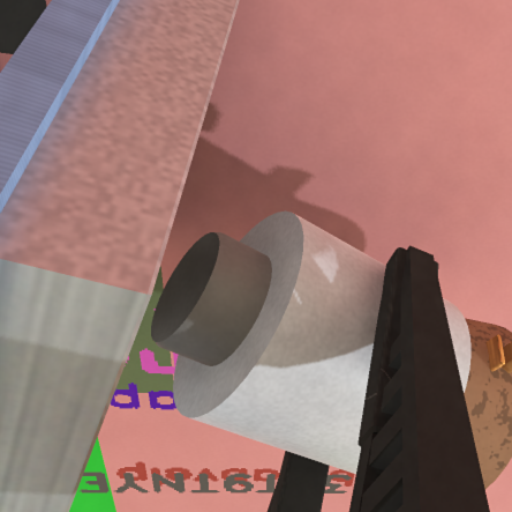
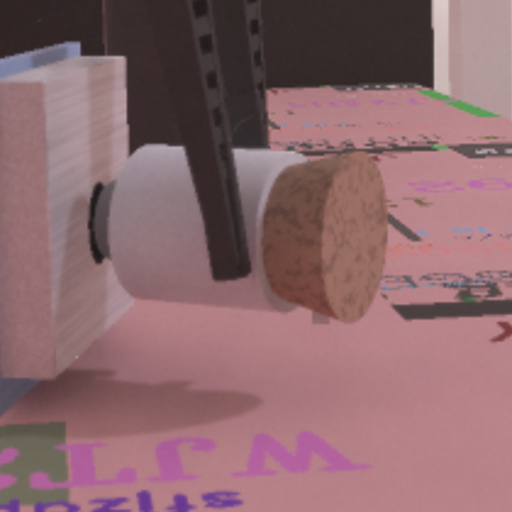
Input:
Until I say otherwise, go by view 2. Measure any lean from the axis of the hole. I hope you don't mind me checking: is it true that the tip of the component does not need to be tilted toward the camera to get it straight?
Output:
No
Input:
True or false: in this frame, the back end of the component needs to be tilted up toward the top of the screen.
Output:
True
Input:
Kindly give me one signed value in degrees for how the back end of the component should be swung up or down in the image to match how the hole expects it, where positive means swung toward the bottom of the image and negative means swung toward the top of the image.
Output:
-3°
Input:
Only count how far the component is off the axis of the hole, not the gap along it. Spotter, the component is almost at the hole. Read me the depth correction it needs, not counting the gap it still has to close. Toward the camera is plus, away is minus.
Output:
-7 mm
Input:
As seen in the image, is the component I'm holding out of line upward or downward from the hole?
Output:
upward
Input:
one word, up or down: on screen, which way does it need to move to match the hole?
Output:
down
